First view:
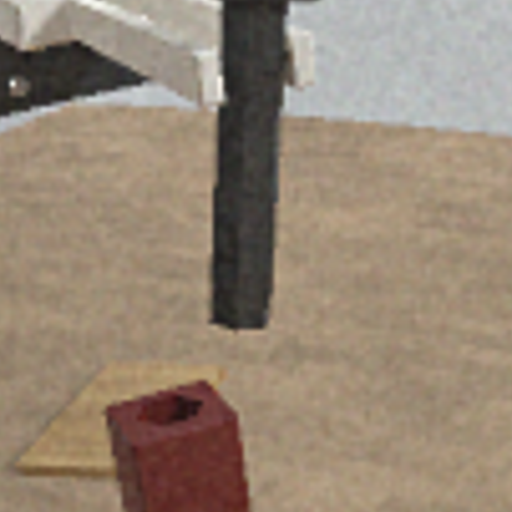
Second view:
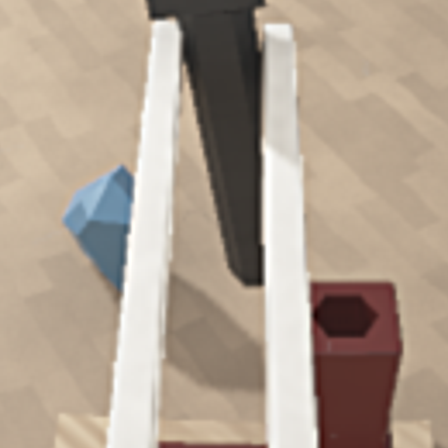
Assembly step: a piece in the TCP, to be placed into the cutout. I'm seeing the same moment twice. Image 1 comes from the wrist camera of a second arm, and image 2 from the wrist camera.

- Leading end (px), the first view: [240, 320]
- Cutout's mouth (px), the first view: [169, 410]
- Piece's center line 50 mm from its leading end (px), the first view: [253, 42]
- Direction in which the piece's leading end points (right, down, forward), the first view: [-0.04, 0.84, 0.53]
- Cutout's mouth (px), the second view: [344, 315]
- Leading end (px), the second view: [262, 267]
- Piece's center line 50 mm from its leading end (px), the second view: [218, 32]
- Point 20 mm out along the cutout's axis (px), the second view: [354, 239]
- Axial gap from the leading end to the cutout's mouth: 13.3 mm
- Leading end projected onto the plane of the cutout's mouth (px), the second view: [259, 316]
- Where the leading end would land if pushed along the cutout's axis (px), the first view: [249, 387]

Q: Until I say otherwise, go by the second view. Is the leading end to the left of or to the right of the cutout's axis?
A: Left

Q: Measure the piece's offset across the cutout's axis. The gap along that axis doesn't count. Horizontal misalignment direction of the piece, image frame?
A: left

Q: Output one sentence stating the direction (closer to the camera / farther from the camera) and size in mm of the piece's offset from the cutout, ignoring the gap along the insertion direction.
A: The piece is 2.1 mm closer to the camera.

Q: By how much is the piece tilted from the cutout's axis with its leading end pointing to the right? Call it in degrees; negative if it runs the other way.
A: 10

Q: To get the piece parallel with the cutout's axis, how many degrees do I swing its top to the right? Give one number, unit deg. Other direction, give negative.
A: 10
